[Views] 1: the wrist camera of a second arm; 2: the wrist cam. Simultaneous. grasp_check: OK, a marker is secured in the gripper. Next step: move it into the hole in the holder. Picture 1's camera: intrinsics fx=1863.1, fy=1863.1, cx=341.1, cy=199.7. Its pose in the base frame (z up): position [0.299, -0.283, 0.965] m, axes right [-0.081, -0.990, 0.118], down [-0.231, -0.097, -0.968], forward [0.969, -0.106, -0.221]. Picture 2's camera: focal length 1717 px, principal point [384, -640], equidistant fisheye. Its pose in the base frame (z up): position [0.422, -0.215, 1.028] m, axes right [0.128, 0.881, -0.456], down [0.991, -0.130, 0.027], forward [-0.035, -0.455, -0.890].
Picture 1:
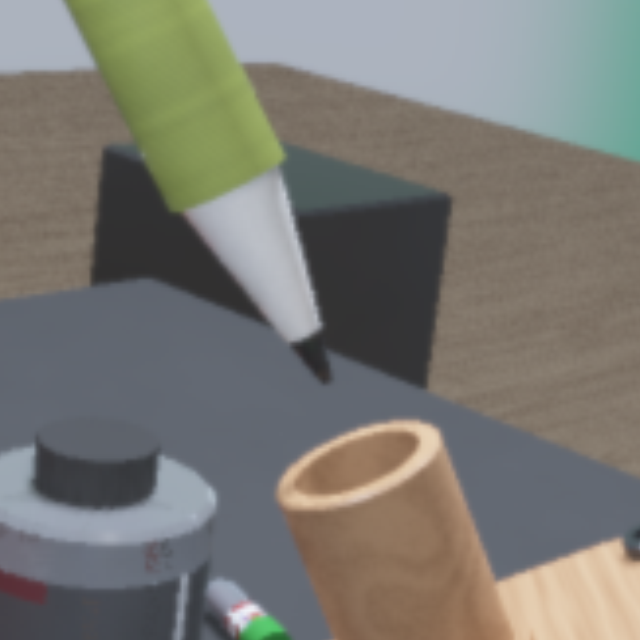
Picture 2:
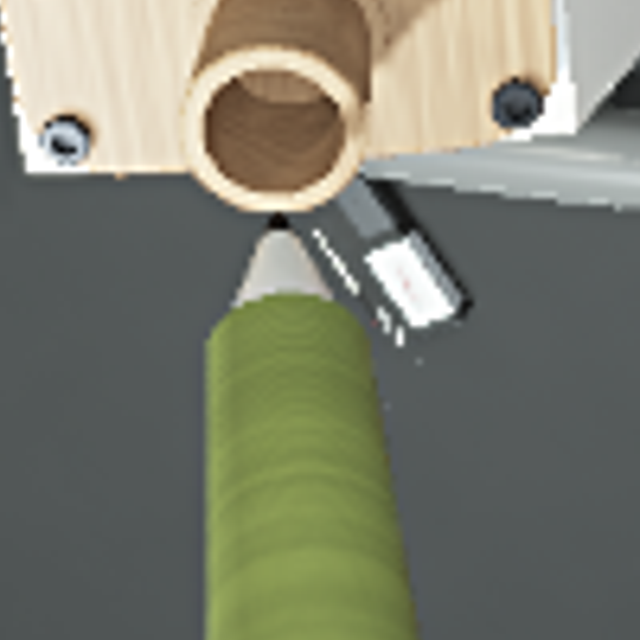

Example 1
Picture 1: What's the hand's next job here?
Tilt the marker's rear end 5 degrees to the right and 4 degrees nearer to the camera, pivoting on its leading end. Shift the marker 6.1 mm nearer to the camera. Then push it straight in.
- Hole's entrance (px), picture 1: [357, 462]
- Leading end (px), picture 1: [327, 382]
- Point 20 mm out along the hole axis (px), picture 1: [294, 301]
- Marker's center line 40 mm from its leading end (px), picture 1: [168, 65]
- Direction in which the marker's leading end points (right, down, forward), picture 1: [0.43, 0.88, 0.18]
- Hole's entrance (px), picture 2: [273, 132]
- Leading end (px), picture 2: [277, 217]
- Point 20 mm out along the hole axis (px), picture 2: [258, 219]
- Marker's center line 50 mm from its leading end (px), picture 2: [304, 533]
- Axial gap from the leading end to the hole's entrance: 7.9 mm
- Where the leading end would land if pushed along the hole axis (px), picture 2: [282, 183]
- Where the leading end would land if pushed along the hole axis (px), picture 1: [351, 443]
